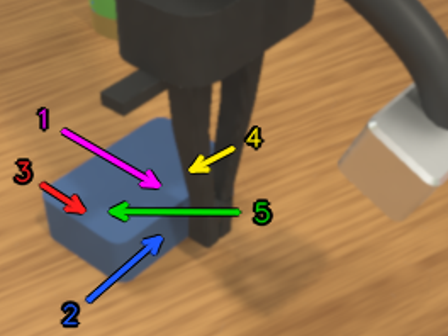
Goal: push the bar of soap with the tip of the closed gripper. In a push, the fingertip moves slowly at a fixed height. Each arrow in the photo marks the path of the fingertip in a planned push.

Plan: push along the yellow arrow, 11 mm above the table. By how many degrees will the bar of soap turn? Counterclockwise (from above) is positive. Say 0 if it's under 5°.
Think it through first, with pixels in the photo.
The push goes from (232, 148) to (192, 169).
In the photo, it goes mostly left.
The center of mass is at (142, 195).
The push's line passes through the center of mass.
Pushing left, through the center of mass, slides it with almost no turn.
Answer: 0
